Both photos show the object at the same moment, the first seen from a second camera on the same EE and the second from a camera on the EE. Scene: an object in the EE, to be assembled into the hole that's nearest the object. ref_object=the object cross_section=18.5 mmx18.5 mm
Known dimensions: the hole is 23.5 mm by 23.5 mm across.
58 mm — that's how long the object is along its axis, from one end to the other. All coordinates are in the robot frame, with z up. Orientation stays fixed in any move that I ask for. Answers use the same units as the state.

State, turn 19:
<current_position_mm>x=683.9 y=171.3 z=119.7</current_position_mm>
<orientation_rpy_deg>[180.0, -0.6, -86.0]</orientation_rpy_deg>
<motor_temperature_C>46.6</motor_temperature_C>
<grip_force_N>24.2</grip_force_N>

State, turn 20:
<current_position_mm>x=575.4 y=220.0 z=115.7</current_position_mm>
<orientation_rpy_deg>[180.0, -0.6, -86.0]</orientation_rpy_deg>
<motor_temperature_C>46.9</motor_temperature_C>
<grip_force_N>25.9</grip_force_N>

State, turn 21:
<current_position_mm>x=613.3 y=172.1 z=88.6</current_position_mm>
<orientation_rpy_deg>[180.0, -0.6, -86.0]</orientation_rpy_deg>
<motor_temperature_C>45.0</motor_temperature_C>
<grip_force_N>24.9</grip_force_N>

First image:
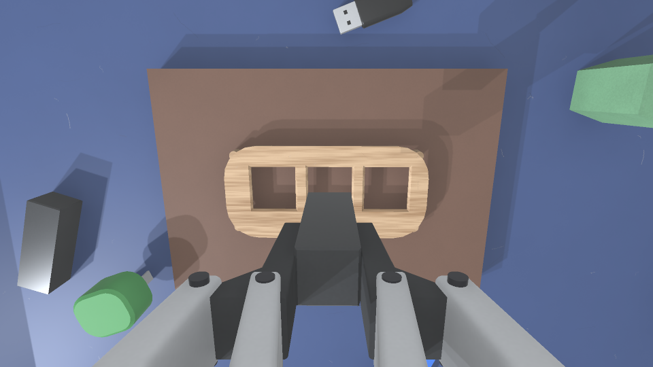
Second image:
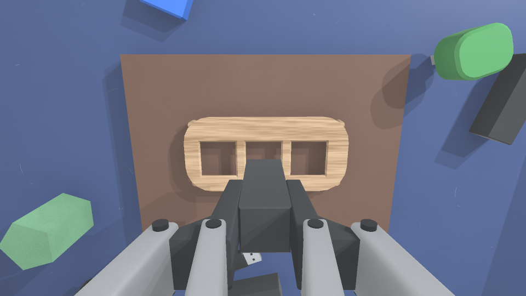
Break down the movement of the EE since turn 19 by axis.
x=-70.6 y=0.8 z=-31.1

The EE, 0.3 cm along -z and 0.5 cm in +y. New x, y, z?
x=613.3 y=177.1 z=85.6

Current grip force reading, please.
24.9 N
